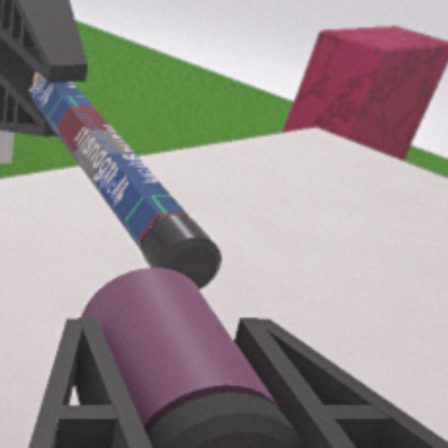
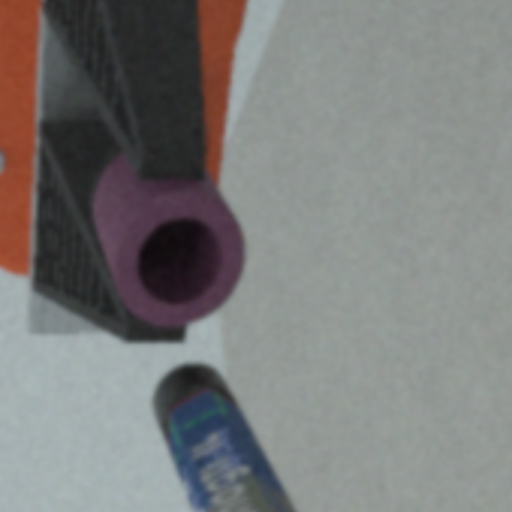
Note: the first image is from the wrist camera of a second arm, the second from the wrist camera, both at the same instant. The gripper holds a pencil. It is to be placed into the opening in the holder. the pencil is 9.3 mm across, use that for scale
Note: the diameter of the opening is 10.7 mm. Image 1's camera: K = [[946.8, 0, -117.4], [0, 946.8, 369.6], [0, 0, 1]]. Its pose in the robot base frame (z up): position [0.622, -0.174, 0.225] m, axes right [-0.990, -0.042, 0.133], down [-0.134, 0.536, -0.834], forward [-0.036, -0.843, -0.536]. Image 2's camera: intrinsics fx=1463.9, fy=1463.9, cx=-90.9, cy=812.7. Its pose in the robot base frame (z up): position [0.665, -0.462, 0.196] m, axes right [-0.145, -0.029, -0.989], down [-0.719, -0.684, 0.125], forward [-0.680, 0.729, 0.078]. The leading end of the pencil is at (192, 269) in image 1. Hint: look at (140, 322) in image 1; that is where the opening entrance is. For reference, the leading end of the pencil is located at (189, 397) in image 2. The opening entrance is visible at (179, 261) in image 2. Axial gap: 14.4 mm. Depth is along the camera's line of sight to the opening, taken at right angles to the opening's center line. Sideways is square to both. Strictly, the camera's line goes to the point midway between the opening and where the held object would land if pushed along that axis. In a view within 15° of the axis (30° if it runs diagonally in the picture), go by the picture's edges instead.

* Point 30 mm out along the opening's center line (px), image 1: (86, 222)
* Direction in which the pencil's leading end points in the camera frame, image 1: [0.10, 0.55, -0.83]
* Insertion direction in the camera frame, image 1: [0.06, 0.56, -0.82]
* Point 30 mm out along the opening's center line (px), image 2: (218, 347)
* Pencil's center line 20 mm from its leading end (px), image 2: (218, 459)
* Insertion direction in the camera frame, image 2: [0.01, -0.61, 0.79]
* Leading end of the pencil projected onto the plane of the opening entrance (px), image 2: (172, 354)
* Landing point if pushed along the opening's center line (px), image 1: (228, 321)
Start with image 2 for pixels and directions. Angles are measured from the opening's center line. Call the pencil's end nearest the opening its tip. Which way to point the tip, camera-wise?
Toward the camera.
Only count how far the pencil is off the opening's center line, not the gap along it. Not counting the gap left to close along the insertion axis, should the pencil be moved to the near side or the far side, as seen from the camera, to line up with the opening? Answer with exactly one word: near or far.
near
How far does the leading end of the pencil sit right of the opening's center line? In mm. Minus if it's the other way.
-5.1
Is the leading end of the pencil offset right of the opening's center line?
No
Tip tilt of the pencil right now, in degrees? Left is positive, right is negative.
+1.7°
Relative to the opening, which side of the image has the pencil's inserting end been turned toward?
Left
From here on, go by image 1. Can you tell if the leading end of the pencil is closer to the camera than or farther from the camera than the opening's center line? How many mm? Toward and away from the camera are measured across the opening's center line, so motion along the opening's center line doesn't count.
7.0 mm farther
